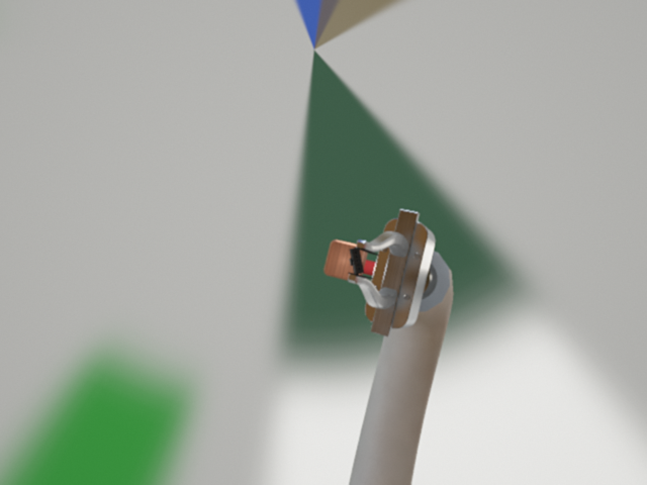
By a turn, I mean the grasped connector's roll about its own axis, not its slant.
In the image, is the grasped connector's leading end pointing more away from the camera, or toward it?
Toward
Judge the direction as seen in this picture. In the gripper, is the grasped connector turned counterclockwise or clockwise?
Counterclockwise
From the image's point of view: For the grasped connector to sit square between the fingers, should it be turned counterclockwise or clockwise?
Clockwise
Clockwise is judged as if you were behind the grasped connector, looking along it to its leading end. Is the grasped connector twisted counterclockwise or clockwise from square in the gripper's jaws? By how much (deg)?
Clockwise, 25°
